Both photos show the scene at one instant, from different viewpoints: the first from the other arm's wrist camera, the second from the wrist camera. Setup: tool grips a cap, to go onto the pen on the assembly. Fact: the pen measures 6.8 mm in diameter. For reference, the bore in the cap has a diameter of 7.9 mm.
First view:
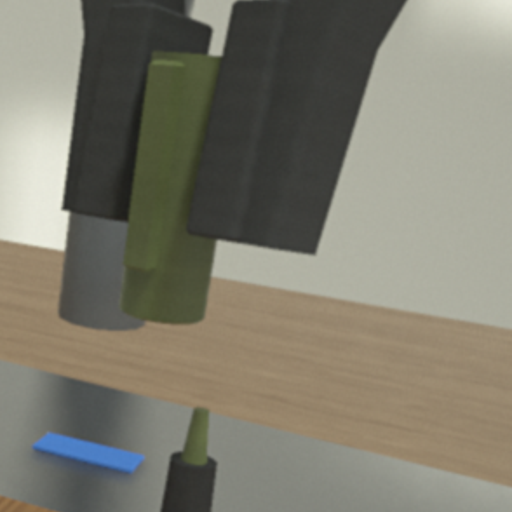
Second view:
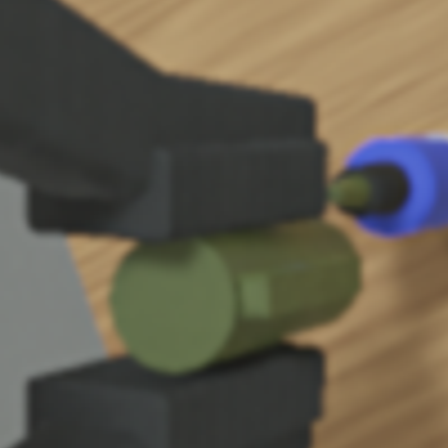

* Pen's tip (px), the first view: (201, 409)
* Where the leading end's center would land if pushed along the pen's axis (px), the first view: (149, 395)
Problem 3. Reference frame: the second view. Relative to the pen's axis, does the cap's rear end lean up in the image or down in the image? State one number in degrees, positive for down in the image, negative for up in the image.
-1
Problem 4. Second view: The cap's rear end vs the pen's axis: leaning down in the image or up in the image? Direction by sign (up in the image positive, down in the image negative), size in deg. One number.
+1
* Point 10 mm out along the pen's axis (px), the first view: (212, 336)
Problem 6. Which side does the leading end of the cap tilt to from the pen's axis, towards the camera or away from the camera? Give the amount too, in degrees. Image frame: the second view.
Away, 1°
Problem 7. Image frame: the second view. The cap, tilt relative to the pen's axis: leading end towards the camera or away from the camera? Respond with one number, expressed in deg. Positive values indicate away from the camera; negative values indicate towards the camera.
+1
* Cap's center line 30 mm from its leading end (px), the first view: (195, 80)
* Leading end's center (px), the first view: (161, 313)
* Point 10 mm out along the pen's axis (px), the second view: (300, 198)
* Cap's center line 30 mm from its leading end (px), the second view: (186, 298)
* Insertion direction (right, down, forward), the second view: [0.37, -0.04, 0.93]
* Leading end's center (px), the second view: (310, 272)
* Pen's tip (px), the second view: (334, 194)
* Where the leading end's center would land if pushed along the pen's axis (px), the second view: (348, 262)
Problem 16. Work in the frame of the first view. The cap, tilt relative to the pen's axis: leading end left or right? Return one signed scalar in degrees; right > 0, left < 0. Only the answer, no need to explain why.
0
